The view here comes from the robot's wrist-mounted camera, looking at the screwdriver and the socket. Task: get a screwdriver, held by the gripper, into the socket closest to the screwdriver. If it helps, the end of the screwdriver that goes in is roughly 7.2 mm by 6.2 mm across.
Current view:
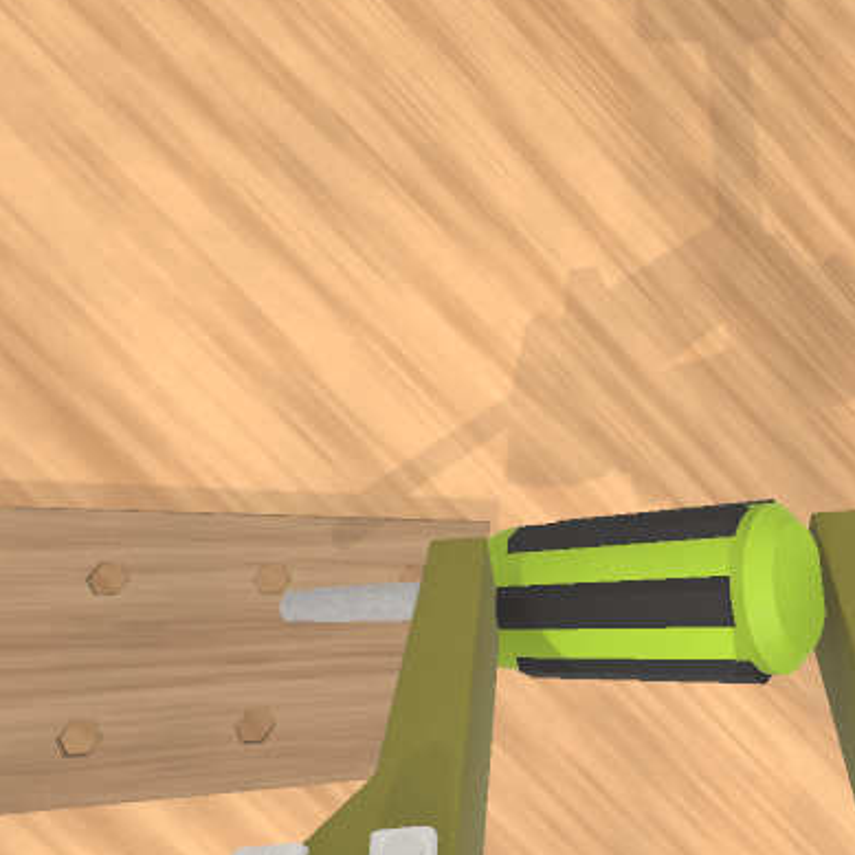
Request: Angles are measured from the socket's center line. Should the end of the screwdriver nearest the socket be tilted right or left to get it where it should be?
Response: right
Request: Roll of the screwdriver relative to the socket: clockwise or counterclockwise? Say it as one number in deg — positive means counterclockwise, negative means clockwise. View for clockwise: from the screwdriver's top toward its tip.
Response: 3
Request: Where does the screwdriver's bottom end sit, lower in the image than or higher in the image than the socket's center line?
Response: Lower
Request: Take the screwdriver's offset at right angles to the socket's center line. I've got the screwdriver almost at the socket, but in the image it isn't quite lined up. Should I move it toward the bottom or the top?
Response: top
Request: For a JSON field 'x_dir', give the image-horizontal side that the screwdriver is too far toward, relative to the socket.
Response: right
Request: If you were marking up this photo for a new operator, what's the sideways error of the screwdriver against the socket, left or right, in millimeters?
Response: Right, 4.3 mm
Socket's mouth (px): x=272, y=578
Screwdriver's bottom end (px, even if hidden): x=291, y=605
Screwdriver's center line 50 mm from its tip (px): x=451, y=599
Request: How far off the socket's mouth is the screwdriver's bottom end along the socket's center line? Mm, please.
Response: Can't tell exactly when looking along the axis: roughly 9 to 33 mm. A side view would settle it.
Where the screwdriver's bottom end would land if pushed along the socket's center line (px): x=287, y=608
